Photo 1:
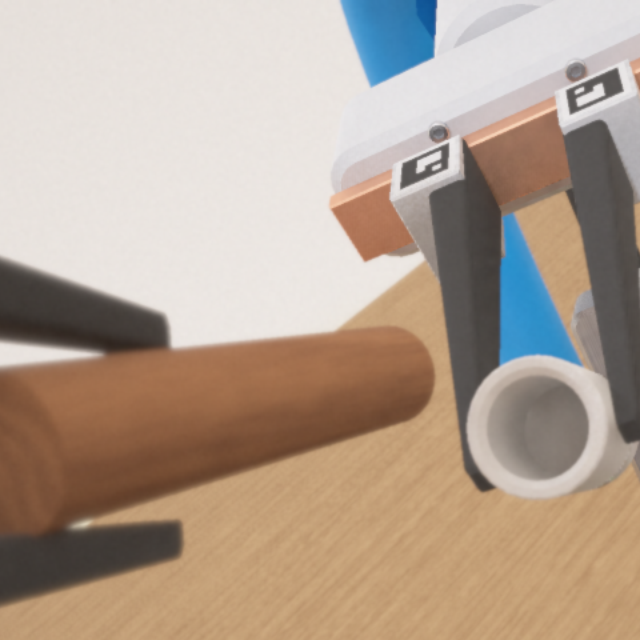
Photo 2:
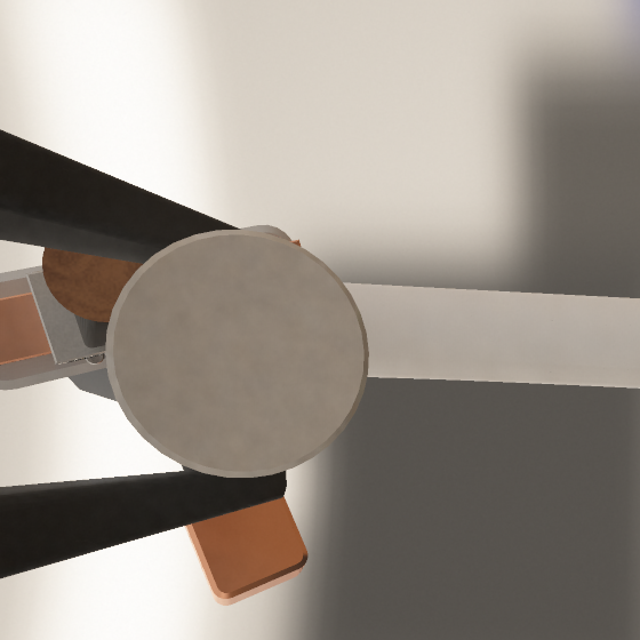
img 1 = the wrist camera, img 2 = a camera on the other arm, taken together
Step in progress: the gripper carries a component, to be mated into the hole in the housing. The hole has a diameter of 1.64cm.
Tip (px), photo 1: (390, 375)
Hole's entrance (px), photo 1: (535, 428)
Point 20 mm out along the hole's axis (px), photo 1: (498, 425)
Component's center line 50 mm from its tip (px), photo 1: (166, 421)
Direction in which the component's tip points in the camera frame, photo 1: [0.36, -0.19, 0.92]
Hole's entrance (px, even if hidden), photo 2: (219, 375)
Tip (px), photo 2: (103, 267)
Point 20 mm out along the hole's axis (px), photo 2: (210, 384)
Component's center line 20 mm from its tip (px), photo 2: (128, 274)
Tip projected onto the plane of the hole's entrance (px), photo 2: (97, 248)
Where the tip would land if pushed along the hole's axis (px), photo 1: (421, 380)

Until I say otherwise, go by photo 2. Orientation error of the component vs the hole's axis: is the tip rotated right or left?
Left

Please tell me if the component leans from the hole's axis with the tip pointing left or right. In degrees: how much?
Left, 7°

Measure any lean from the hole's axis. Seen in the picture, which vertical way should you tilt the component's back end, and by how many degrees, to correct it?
Down, 7°

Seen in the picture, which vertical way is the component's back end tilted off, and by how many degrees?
Up, 7°

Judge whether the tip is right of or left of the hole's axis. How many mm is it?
Left, 13.7 mm

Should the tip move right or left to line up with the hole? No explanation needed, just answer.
Right

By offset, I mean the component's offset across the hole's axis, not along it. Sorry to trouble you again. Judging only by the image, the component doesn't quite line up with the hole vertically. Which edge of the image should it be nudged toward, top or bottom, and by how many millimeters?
Bottom, 14.8 mm

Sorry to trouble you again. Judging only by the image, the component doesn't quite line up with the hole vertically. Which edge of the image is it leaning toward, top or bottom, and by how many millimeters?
Top, 14.8 mm
